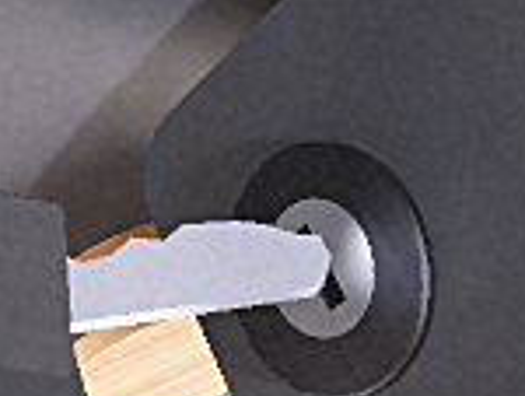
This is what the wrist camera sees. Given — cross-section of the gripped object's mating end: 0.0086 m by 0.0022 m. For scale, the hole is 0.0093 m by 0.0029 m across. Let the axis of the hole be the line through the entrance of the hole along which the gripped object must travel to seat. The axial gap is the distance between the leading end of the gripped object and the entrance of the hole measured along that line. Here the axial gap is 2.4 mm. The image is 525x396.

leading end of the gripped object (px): (320, 251)
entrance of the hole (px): (317, 267)
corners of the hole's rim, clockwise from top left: (289, 236), (306, 222), (347, 299), (329, 312)
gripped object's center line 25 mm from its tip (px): (125, 277)
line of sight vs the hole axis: 39.1 degrees
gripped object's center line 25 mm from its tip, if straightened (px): (150, 247)
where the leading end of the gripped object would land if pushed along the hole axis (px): (334, 251)
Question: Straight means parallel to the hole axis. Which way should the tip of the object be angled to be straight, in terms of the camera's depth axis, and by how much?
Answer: Away from the camera, 9.6°
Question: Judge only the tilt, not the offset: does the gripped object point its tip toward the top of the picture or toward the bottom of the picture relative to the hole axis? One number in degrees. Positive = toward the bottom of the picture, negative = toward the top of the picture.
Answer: -6.6
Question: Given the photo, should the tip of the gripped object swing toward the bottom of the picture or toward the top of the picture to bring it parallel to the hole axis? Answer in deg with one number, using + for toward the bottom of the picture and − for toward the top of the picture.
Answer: 6.6
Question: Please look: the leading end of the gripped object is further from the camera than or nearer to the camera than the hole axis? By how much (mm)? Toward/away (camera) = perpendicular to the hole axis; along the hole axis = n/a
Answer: nearer, 2 mm
